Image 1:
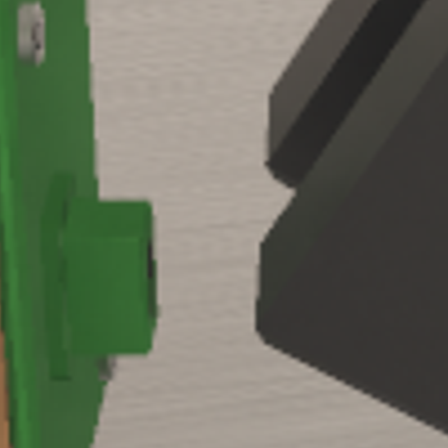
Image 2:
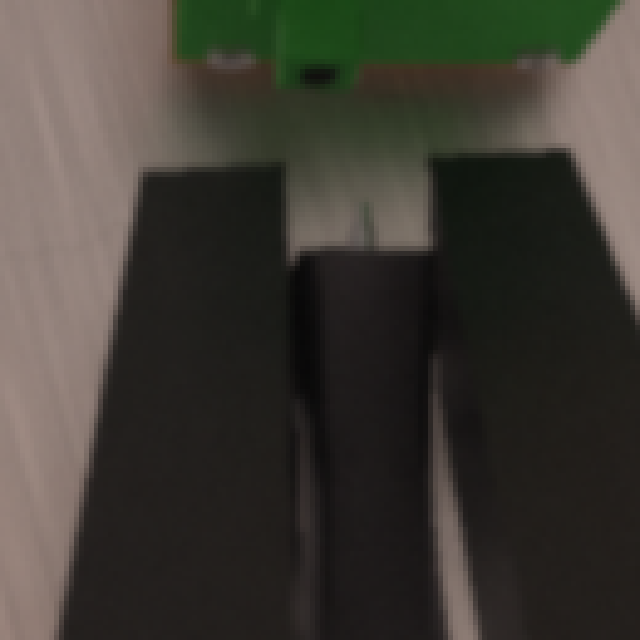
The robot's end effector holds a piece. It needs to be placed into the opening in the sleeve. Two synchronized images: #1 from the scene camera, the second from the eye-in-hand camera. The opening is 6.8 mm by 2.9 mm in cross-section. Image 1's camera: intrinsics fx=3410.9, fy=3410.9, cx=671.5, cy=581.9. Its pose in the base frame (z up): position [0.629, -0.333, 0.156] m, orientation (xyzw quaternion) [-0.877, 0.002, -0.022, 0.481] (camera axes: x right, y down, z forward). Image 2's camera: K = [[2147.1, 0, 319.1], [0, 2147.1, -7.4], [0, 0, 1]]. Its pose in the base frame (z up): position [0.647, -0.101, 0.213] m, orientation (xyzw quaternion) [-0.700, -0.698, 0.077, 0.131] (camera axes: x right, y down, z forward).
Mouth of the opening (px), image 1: [151, 278]
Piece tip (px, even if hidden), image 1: [303, 248]
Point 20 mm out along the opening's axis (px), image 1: [399, 283]
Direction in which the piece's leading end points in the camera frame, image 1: [-1.00, 0.01, -0.02]
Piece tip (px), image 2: [360, 205]
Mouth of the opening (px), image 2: [318, 75]
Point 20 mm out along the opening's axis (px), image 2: [322, 298]
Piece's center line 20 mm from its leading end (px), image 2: [365, 437]
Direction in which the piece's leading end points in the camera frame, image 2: [-0.02, -0.95, 0.32]
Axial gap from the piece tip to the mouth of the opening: 12 mm
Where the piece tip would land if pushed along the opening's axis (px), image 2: [357, 72]
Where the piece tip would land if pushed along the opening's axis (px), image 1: [155, 245]

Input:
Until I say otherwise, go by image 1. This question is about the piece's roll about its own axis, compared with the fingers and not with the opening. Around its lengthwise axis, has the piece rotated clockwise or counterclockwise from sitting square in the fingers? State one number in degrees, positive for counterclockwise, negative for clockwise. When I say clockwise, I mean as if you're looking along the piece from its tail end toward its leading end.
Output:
-6.1

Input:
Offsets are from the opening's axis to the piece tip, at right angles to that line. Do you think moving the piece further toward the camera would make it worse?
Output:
No

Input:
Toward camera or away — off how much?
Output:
2 mm away from the camera.

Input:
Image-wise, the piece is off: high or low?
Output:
High

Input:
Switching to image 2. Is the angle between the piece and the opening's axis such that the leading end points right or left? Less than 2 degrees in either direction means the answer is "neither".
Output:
neither
